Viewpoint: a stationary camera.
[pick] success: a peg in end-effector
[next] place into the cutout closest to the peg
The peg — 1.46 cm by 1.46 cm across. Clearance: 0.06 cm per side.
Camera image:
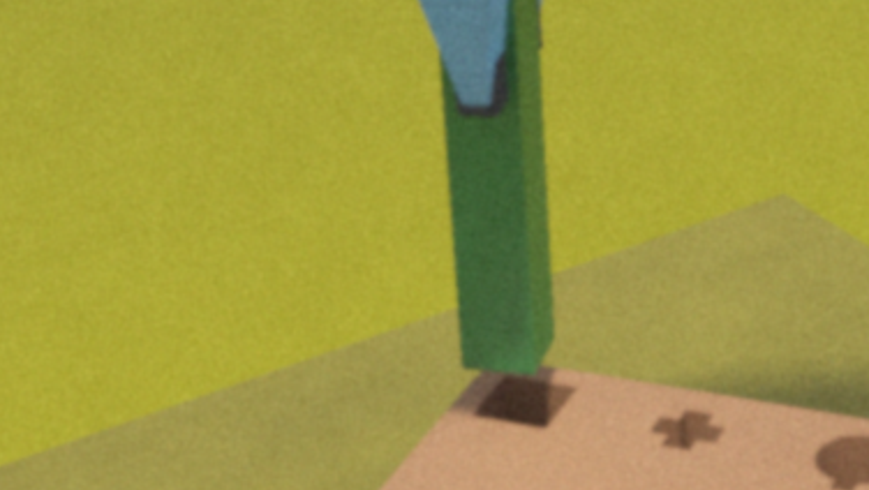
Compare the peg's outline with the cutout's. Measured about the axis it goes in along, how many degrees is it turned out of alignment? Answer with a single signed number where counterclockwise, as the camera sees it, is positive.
+8.7 degrees
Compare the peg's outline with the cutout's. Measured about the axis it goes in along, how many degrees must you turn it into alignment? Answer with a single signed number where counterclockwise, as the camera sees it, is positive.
-8.7 degrees
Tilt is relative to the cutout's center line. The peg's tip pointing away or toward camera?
toward
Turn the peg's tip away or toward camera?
away
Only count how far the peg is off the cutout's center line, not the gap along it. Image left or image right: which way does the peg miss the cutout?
Image left
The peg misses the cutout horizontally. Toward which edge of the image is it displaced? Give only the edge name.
left
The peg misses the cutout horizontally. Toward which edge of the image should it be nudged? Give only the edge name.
right
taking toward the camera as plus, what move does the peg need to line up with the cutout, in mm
+3.9 mm
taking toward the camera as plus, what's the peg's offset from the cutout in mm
-3.9 mm
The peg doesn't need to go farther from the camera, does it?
No, it doesn't.
